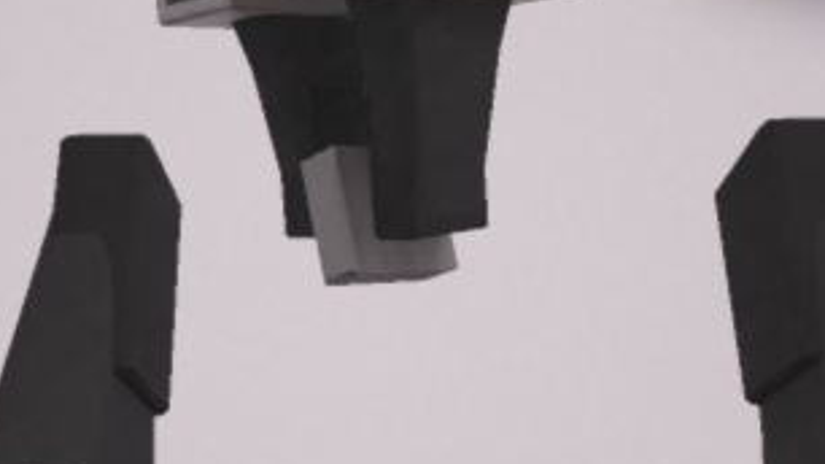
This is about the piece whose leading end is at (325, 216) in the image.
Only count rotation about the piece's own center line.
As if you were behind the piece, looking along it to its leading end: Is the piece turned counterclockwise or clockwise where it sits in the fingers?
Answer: Clockwise
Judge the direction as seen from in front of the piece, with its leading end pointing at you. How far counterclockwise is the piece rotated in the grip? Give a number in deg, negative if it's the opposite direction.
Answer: 17
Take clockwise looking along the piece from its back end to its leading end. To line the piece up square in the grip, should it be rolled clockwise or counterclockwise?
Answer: Counterclockwise
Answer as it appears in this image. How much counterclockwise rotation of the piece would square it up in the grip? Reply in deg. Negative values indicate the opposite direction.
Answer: -17
